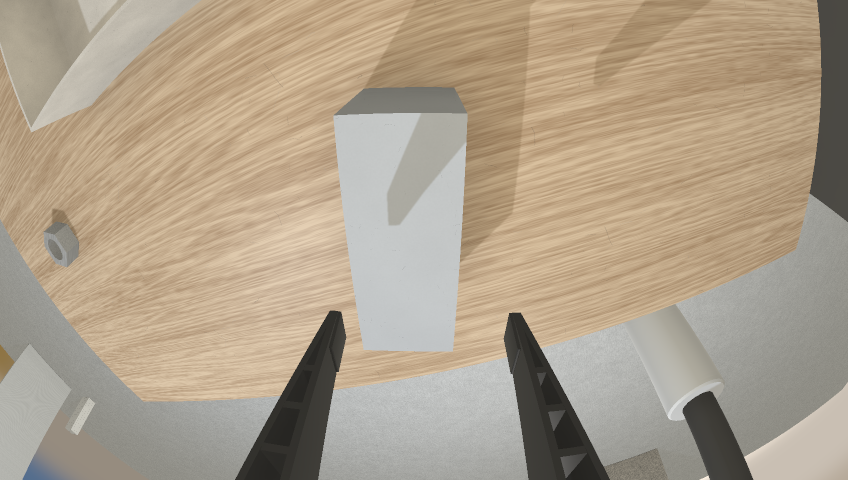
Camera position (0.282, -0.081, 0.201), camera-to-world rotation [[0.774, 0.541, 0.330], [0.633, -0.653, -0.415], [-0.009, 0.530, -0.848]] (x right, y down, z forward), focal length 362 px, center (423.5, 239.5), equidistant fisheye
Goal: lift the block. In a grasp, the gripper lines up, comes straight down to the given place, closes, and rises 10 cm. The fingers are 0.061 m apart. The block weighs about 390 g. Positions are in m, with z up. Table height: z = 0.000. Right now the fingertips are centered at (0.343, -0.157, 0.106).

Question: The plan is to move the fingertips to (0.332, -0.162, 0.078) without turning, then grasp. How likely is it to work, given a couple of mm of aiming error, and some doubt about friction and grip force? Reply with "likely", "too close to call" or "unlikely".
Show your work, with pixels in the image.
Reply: Open fingertips: (326, 272) and (467, 274)
Their height above the table: 0.078 m
Way in: clear.
Between the pads: nothing. They close 0.008 m short of it.
Answer: unlikely

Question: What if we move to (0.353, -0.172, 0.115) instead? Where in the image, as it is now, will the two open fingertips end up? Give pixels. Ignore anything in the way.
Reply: (341, 370) and (496, 372)

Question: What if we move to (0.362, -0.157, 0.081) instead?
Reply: (390, 303) and (524, 303)

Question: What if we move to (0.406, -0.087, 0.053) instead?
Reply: (553, 222) and (653, 224)

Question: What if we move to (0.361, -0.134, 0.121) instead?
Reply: (416, 343) and (589, 338)
